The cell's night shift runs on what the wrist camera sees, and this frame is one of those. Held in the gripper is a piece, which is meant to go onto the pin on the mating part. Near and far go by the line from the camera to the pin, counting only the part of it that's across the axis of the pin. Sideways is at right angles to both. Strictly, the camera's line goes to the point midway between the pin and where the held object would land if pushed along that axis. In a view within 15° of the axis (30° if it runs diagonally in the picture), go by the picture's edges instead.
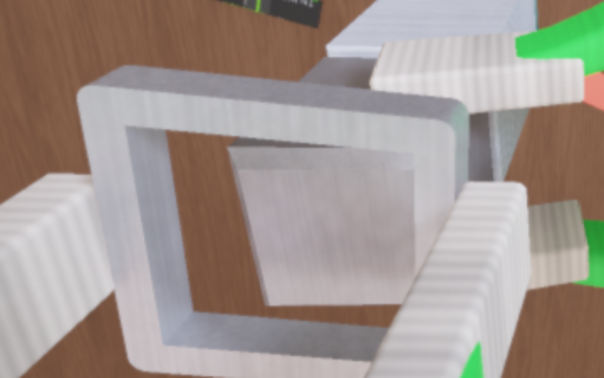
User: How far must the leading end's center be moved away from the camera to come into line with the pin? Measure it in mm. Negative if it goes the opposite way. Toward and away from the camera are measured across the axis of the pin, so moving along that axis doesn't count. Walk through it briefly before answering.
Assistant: Leading end at [306, 224], pin at [339, 240]
Gap along the axis ≈ 8.1 mm
Pushed straight on, it lands at [336, 182]
Its miss has a component of 50.3 px toward the camera
Scale that way ≈ 6.35 px/mm
Offset = 50.3 / 6.35 = 7.9 mm
Final answer: 7.9
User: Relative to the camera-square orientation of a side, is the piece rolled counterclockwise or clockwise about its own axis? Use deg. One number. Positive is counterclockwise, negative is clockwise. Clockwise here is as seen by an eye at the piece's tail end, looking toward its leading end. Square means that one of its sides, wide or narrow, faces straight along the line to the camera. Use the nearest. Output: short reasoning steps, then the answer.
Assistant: Across its leading end, its midline runs from [140, 209] to [467, 239]
Square to the camera, that would run from [156, 132] to [440, 306]
So it's rolled about 34° counterclockwise
Final answer: 34
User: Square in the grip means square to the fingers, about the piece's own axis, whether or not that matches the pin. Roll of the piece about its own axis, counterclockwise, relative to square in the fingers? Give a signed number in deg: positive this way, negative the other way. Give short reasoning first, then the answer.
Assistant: Across its leading end, its midline runs from [140, 209] to [467, 239]
Square in the fingers, that would run from [142, 221] to [467, 227]
So it's rolled about 5° clockwise
Final answer: -5
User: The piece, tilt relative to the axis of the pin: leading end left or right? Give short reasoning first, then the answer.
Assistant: Leading end at [306, 224]
10 mm back along its center line: [254, 287]
If it were straight, that would be at [258, 288]
The difference has a component of 3.9 px left
At about 10.29 px/mm, that's 3.9 / 10.29 = 0.4 mm
Its tail end leans asin(0.4 / 10) = 2° that way, so its leading end points right
Final answer: right
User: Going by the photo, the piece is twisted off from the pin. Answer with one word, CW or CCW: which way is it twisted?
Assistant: CW
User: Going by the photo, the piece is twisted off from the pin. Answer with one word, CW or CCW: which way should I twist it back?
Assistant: CCW
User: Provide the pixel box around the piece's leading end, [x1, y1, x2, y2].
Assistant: [114, 62, 470, 360]
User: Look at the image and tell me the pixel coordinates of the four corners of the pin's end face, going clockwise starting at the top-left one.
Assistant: [237, 169], [414, 169], [431, 303], [269, 305]
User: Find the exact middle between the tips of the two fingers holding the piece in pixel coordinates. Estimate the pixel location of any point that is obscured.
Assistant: [297, 226]
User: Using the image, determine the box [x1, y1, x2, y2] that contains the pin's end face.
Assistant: [237, 169, 431, 305]
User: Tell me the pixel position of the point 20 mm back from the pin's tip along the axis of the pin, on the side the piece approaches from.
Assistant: [254, 370]
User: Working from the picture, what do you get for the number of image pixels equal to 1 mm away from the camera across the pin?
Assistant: 6.2
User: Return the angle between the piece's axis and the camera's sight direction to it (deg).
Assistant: 45
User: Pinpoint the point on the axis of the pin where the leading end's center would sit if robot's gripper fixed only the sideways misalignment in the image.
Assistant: [309, 285]
